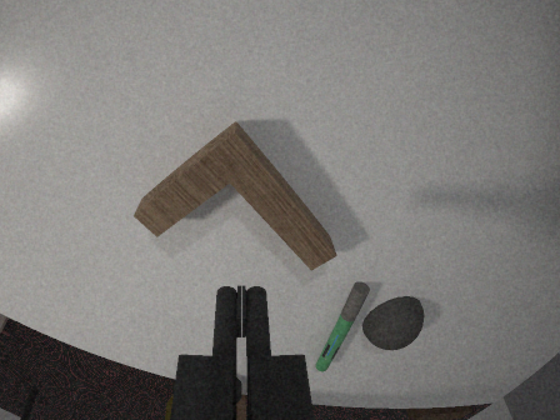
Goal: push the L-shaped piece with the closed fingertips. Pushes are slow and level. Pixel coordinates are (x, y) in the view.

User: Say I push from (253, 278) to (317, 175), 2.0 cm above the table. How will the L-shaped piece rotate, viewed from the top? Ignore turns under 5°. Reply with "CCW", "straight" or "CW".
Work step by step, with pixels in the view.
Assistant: In the view, it goes mostly up.
The center of mass is at (243, 198). Projected to the push's height, it's at (243, 203).
The push's line passes right of the center of mass.
Pushing up, right of the center of mass, turns it counterclockwise.
Answer: CCW
